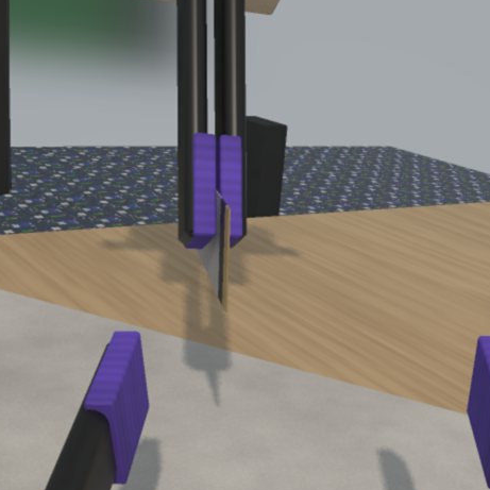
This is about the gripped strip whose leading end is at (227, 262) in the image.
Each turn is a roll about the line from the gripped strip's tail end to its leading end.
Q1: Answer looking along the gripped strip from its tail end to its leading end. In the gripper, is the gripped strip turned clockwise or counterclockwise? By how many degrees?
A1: clockwise, 3.0 degrees
